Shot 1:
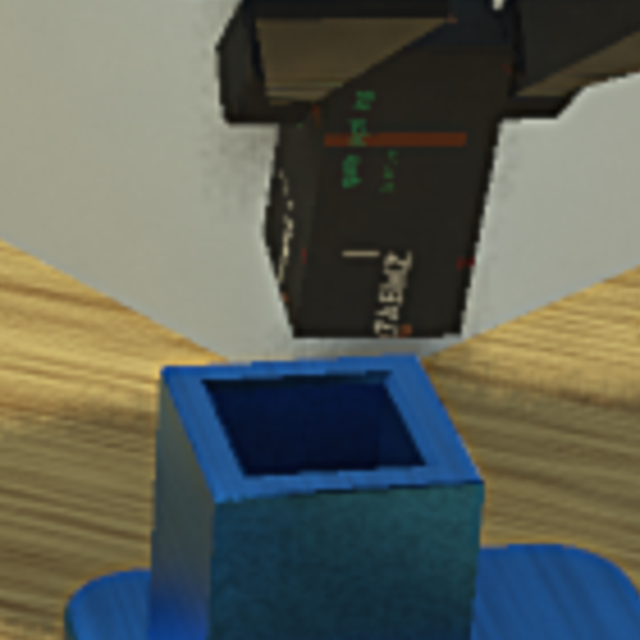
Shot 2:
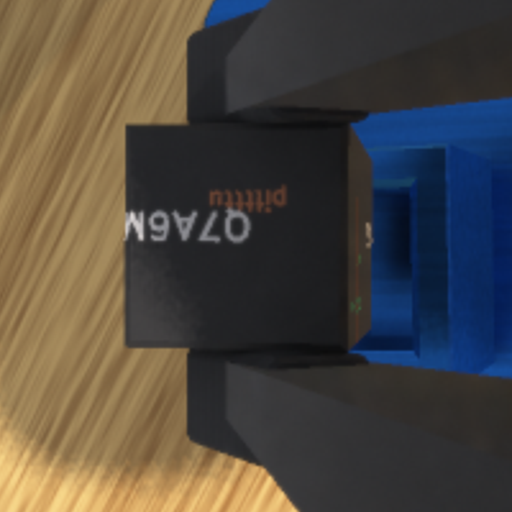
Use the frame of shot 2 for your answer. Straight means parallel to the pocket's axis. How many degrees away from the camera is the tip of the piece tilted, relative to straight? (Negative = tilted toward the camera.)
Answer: 11°

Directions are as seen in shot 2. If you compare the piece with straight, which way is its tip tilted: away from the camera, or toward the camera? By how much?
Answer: Away from the camera, 11 degrees

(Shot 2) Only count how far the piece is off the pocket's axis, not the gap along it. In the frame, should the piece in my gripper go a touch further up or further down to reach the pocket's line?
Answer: down

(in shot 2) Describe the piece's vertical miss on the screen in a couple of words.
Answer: Too far up
